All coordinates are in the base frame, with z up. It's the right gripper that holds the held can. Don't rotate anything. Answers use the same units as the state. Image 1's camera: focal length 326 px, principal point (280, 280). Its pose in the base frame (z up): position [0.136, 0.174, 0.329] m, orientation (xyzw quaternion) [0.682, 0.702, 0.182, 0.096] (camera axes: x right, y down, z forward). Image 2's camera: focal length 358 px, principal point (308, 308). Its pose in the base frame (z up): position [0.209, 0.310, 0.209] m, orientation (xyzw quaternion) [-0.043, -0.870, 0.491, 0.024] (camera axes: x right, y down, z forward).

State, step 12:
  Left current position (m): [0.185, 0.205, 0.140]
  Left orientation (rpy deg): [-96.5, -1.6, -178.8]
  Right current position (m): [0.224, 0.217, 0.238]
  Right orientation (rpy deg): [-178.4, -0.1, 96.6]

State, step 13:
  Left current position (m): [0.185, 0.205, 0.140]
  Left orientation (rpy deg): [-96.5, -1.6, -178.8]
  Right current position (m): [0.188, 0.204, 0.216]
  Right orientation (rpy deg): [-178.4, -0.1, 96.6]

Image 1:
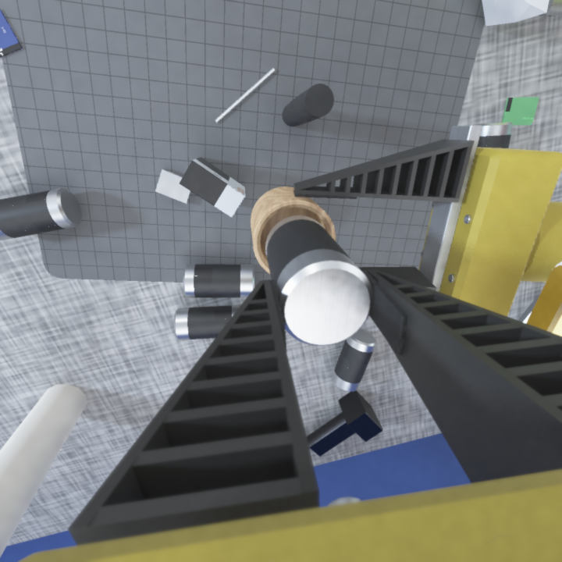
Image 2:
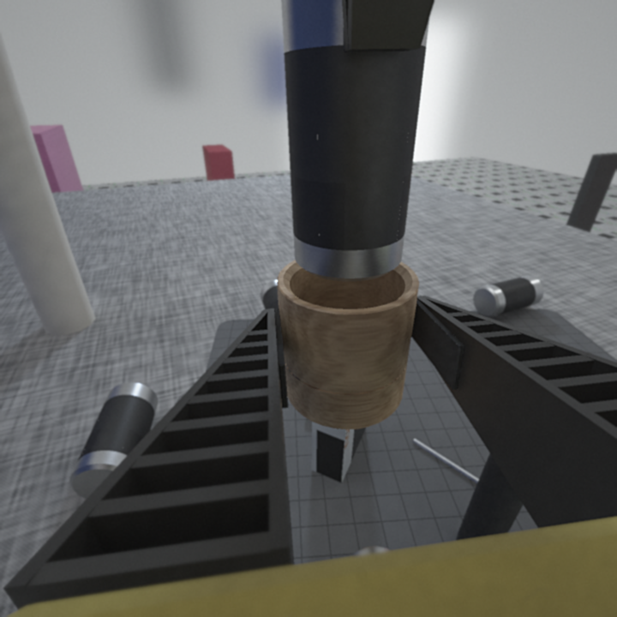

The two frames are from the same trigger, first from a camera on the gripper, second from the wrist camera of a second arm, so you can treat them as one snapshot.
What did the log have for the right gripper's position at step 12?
[0.224, 0.217, 0.238]
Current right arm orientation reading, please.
[-178.4, -0.1, 96.6]
